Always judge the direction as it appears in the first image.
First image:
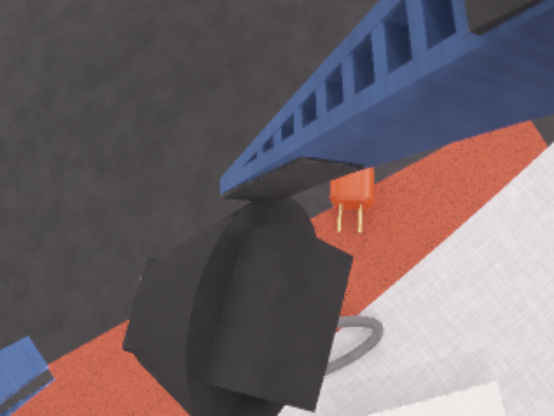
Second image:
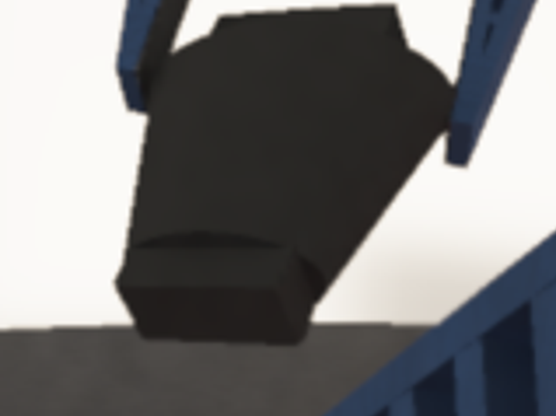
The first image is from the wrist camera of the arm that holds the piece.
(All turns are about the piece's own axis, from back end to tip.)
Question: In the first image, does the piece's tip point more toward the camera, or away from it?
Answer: away
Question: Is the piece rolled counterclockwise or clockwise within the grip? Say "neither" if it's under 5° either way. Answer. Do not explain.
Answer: clockwise
